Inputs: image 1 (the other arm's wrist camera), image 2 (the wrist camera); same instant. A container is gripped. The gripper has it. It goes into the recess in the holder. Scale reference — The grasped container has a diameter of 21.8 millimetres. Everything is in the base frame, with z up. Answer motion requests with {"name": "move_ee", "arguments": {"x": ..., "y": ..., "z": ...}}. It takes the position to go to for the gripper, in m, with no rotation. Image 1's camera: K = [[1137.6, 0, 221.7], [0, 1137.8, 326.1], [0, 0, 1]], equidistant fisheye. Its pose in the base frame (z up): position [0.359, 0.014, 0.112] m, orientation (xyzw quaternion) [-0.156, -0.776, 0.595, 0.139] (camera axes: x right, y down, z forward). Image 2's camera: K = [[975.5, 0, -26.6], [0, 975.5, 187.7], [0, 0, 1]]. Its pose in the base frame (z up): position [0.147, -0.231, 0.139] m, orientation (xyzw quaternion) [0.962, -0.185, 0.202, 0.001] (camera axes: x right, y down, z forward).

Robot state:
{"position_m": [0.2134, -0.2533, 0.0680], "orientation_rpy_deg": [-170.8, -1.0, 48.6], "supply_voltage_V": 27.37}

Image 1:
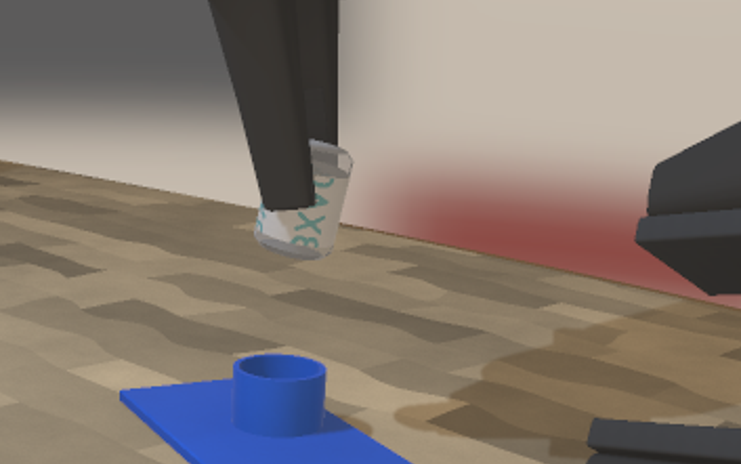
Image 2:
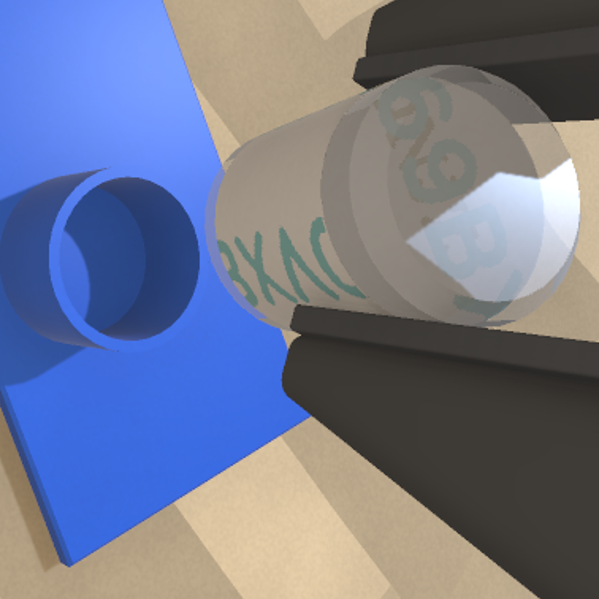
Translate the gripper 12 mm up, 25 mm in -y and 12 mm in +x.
{"name": "move_ee", "arguments": {"x": 0.2254, "y": -0.2783, "z": 0.0800}}
